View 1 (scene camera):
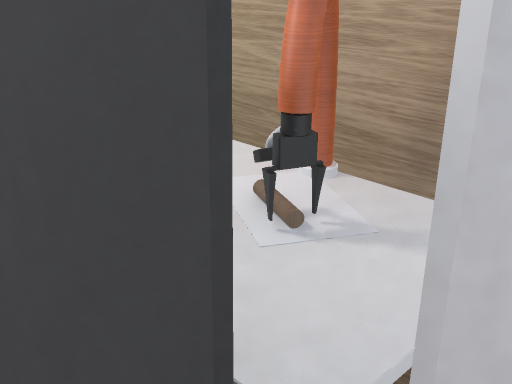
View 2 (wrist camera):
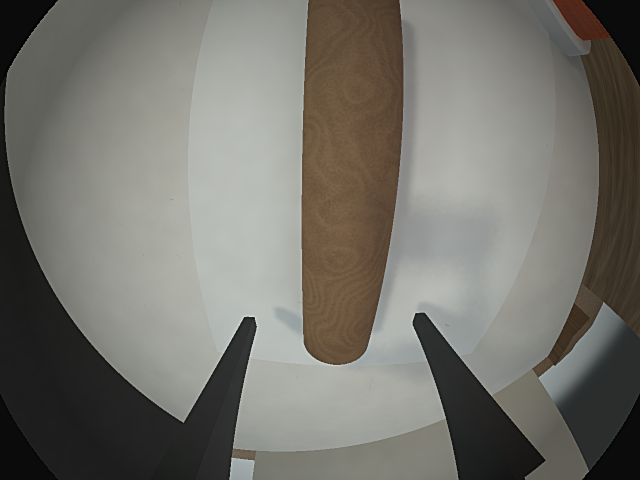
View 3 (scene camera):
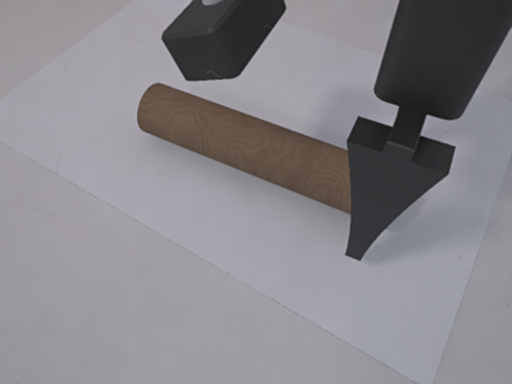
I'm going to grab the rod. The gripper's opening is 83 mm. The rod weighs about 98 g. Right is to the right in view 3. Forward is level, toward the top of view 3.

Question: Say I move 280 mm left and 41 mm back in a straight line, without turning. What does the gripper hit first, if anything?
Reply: The rod
